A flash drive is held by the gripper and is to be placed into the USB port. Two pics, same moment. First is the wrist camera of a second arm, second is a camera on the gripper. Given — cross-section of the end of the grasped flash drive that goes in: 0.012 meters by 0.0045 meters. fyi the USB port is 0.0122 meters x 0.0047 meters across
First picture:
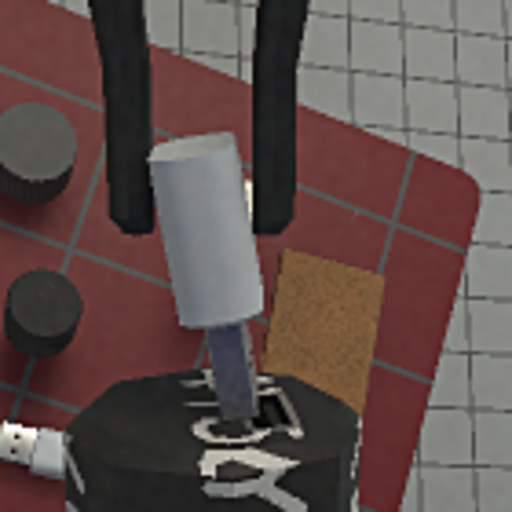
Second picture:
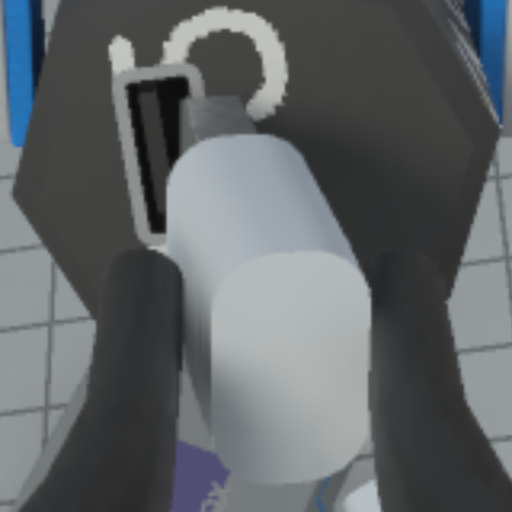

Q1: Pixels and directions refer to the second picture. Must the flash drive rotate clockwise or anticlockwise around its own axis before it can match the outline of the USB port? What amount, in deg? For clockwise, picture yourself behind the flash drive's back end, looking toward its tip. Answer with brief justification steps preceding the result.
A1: Across its tip, its midline runs from (180, 174) to (240, 170)
Matched to the USB port, that would run from (180, 178) to (240, 166)
So it's rolled about 8° clockwise
So: 8° anticlockwise
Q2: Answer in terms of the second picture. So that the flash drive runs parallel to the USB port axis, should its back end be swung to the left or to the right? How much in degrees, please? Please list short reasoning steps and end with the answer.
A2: Tip at (210, 172)
30 mm back along its center line: (287, 359)
If it were straight, that would be at (200, 373)
The difference has a component of 85.6 px to the right
At about 16.68 px/mm, that's 85.6 / 16.68 = 5.1 mm
Its back end leans asin(5.1 / 30) = 10° that way, so its tip points to the left
So: 10° left
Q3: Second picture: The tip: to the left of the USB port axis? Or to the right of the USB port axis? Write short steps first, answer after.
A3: Tip at (210, 172), USB port at (168, 155)
Gap along the axis ≈ 0.6 mm
Pushed straight in, it lands at (210, 169)
Its miss has a component of 42.9 px to the right
Scale that way ≈ 13.46 px/mm
Offset = 42.9 / 13.46 = 3.2 mm
So: right
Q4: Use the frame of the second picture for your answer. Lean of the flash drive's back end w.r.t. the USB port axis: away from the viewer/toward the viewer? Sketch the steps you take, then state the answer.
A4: Tip at (210, 172)
30 mm back along its center line: (287, 359)
If it were straight, that would be at (200, 373)
The difference has a component of 16.5 px toward the viewer
At about 15.15 px/mm, that's 16.5 / 15.15 = 1.1 mm
Its back end leans asin(1.1 / 30) = 2° that way, so its tip points away from the viewer
So: toward
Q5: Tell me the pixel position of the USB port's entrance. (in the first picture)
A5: (266, 410)
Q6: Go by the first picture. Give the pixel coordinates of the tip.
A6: (241, 403)
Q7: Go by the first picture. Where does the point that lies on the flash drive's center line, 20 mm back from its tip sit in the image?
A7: (210, 244)
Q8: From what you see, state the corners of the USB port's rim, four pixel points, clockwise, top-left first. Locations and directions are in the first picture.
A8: (240, 396), (277, 394), (293, 426), (254, 428)
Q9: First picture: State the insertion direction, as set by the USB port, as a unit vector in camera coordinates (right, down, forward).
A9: [-0.01, 0.92, 0.39]
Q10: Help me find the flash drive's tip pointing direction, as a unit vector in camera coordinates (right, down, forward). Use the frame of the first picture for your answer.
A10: [0.16, 0.90, 0.41]
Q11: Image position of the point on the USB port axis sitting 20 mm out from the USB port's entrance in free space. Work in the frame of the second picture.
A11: (156, 276)
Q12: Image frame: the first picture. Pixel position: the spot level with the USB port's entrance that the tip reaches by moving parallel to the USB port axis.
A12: (241, 407)
